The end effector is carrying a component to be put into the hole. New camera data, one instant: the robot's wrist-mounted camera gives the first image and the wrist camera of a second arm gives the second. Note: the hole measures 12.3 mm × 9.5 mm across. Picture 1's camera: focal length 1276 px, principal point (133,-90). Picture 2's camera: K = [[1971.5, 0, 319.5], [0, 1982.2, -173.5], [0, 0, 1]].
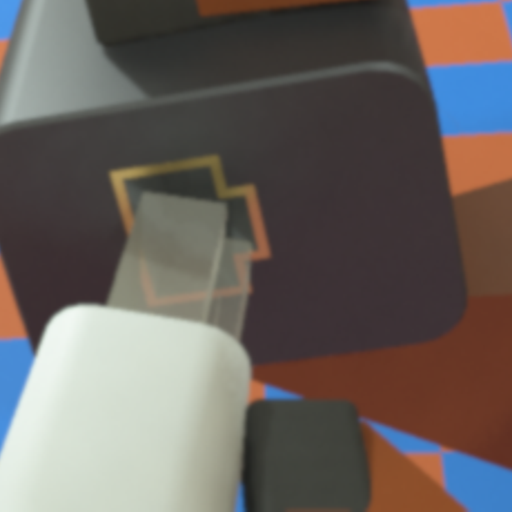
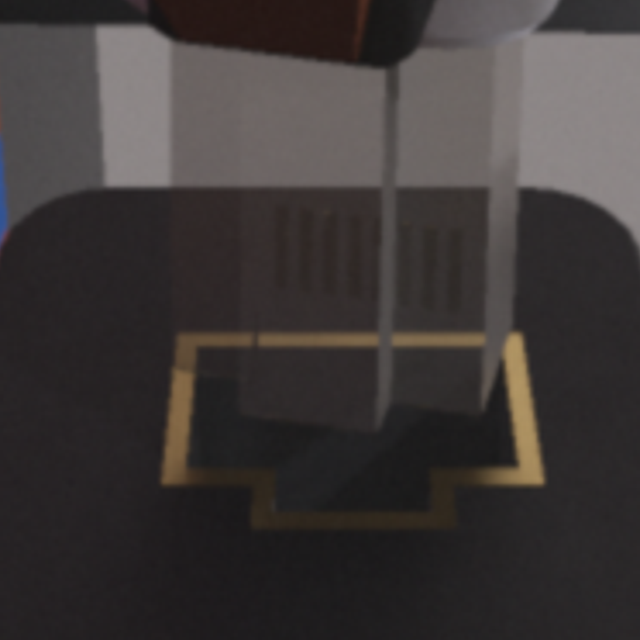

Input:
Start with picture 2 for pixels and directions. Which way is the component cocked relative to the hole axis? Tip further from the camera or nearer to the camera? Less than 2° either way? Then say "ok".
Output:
Nearer
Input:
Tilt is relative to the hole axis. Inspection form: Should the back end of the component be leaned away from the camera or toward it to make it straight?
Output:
The back end should be leaned 8° toward the camera.
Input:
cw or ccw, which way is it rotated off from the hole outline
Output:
cw
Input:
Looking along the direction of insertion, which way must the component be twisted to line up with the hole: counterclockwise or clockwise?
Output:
counterclockwise
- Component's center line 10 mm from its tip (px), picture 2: (350,104)
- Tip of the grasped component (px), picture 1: (181,254)
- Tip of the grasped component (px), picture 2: (345,352)
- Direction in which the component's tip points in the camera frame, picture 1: [0.20, -0.41, 0.89]
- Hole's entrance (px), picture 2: (351,405)
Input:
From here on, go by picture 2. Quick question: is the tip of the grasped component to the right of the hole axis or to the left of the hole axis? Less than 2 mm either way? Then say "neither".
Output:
neither
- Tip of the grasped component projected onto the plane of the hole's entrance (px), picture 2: (345,405)
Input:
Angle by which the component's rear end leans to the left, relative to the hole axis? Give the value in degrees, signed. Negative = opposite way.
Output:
-1
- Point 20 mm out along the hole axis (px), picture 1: (173,419)
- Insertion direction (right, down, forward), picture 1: [0.07, -0.40, 0.91]
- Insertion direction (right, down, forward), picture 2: [0.00, 0.93, 0.38]
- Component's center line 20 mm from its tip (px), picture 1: (132,450)
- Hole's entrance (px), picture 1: (182,233)
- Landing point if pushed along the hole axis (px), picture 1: (182,235)
